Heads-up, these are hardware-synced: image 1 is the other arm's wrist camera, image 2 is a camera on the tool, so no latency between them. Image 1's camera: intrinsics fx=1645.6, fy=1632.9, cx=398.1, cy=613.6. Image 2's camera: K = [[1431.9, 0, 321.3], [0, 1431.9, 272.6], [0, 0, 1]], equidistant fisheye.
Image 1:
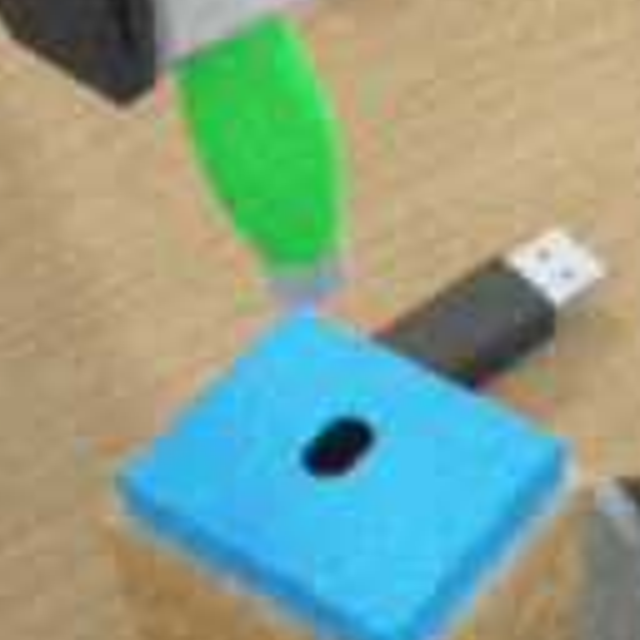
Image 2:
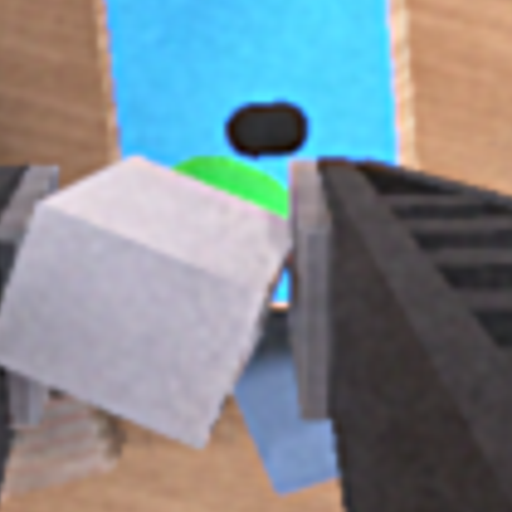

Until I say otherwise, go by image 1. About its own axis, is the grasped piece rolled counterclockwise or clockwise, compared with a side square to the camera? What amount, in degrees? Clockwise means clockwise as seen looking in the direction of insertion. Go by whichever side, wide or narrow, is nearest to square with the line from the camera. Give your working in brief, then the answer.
Across its tip, its midline runs from (276, 300) to (346, 265)
Square to the camera, that would run from (273, 295) to (349, 270)
So it's rolled about 11° counterclockwise
=> Counterclockwise, 11°
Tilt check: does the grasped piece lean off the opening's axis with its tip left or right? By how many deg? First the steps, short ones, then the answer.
Tip at (311, 283)
30 mm back along its center line: (228, 38)
If it were straight, that would be at (263, 32)
The difference has a component of 34.9 px left
At about 11.79 px/mm, that's 34.9 / 11.79 = 3.0 mm
Its back end leans asin(3.0 / 30) = 6° that way, so its tip points right
=> Right, 6°
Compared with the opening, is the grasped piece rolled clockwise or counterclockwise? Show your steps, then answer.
Across its tip, its midline runs from (276, 300) to (346, 265)
Matched to the opening, that would run from (286, 309) to (335, 257)
So it's rolled about 26° clockwise
=> Clockwise
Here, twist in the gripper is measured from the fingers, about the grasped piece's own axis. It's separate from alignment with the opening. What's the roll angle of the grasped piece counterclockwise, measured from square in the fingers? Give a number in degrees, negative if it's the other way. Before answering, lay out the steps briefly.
Across its tip, its midline runs from (276, 300) to (346, 265)
Square in the fingers, that would run from (285, 308) to (337, 258)
So it's rolled about 23° clockwise
=> -23
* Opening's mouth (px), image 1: (338, 447)
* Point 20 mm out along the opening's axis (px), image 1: (314, 327)
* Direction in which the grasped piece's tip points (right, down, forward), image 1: [0.19, 0.53, 0.82]
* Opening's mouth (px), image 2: (267, 130)
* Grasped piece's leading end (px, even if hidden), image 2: (248, 193)
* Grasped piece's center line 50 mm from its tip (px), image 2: (155, 290)
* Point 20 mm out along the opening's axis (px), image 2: (260, 158)
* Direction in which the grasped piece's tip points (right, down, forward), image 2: [0.07, -0.18, 0.98]
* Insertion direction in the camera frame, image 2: [0.00, -0.25, 0.97]
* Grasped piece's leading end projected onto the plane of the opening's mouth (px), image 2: (259, 146)
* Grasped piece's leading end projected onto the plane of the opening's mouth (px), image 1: (345, 459)
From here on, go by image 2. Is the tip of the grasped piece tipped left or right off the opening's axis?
Right
